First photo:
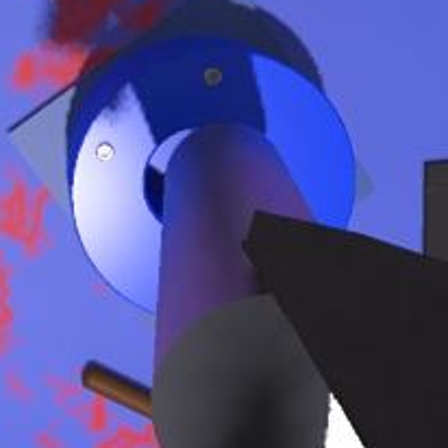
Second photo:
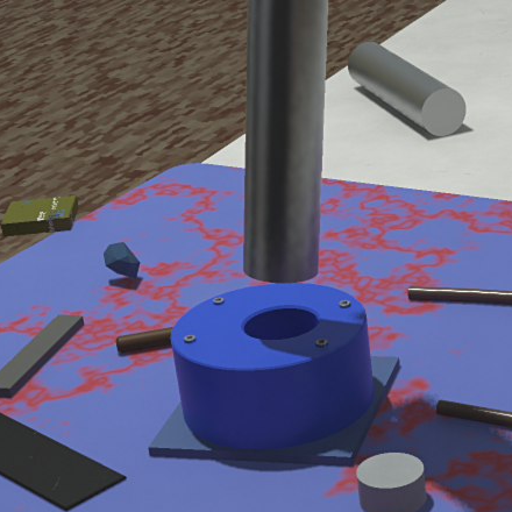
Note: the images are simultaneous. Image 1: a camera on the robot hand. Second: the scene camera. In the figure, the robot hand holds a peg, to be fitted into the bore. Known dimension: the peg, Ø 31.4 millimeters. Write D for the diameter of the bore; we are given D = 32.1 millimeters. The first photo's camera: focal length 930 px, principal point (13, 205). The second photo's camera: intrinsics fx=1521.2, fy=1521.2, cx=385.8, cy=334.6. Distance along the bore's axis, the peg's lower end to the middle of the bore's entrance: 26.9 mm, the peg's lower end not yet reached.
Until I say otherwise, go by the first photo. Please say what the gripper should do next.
Swing the peg's rear end 9° right, pivoting on its tip. Shift the peg 1.4 mm left and 7.2 mm down in the image. Then slide it straight in.
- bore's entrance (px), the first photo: (199, 181)
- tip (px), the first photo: (224, 180)
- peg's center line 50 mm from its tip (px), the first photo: (235, 231)
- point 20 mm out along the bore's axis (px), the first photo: (212, 199)
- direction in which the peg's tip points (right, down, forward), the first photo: [0.17, -0.24, 0.96]
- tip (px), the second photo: (280, 270)
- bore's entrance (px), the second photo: (280, 322)
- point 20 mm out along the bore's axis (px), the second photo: (275, 279)
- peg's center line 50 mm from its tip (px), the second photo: (283, 154)
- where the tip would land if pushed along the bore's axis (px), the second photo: (288, 328)
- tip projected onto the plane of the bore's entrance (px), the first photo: (206, 157)

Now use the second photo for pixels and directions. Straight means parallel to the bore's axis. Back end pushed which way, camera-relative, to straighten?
Toward the camera.

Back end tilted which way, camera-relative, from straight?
Away from the camera.
